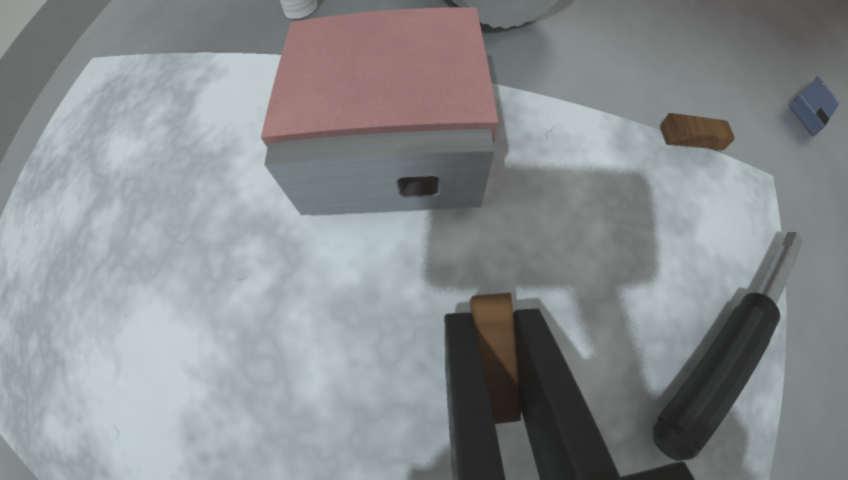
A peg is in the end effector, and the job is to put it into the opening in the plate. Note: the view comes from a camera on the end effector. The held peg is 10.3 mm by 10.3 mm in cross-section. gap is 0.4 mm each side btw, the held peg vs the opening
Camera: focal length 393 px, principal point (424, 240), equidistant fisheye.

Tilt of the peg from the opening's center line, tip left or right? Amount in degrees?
1° left
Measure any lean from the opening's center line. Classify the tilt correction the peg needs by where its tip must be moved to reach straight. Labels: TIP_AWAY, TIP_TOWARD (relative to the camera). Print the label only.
TIP_AWAY
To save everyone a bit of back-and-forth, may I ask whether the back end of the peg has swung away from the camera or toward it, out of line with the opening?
Away
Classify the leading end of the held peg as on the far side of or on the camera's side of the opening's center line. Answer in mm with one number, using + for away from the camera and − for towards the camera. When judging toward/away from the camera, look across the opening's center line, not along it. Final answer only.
+7
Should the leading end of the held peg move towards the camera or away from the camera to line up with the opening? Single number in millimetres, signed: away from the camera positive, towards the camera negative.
-7
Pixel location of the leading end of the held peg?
(489, 296)
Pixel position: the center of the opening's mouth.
(418, 187)
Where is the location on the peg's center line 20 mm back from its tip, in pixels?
(495, 371)
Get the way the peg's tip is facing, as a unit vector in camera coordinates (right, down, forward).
[-0.06, -0.95, 0.30]
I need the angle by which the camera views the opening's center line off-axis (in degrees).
61
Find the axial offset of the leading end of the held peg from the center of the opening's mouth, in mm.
30
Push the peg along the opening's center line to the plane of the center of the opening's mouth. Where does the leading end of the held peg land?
(480, 195)
